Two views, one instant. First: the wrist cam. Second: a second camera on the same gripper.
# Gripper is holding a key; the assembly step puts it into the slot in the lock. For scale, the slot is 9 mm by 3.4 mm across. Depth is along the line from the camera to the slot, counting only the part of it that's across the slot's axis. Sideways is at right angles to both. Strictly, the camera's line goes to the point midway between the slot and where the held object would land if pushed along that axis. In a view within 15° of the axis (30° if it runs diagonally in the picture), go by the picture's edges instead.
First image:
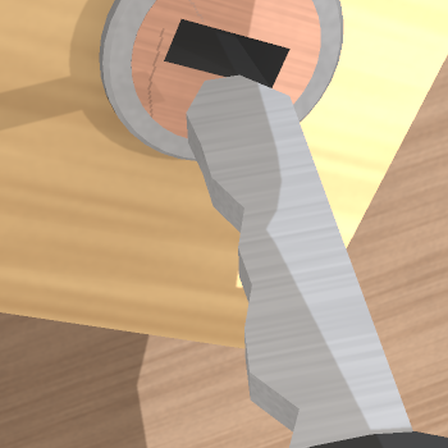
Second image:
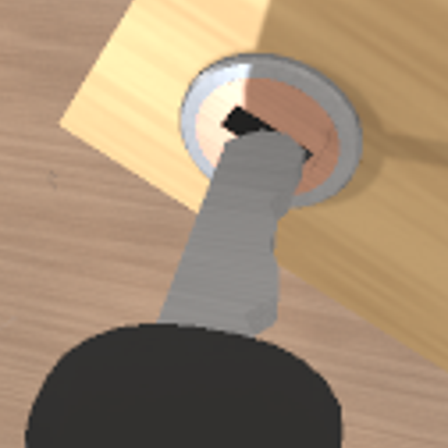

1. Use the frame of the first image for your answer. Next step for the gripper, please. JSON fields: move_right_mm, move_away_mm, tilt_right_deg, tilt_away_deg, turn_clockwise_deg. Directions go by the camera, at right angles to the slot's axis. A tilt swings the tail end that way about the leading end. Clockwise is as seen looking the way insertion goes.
{"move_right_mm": 1.8, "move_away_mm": -0.8, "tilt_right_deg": 10, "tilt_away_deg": -7, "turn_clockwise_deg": 28}
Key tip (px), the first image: (222, 92)
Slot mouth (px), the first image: (227, 54)
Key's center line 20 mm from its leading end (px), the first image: (289, 300)
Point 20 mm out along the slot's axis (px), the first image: (326, 203)
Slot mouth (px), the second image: (266, 139)
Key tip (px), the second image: (273, 144)
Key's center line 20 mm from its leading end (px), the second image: (239, 258)
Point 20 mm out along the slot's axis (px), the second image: (205, 276)
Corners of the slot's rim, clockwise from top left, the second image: (236, 103), (314, 153), (295, 173), (219, 124)
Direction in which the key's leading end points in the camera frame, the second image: [0.28, -0.50, 0.82]
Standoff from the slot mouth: 2 mm
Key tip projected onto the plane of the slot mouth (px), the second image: (280, 129)
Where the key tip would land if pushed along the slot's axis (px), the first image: (212, 76)
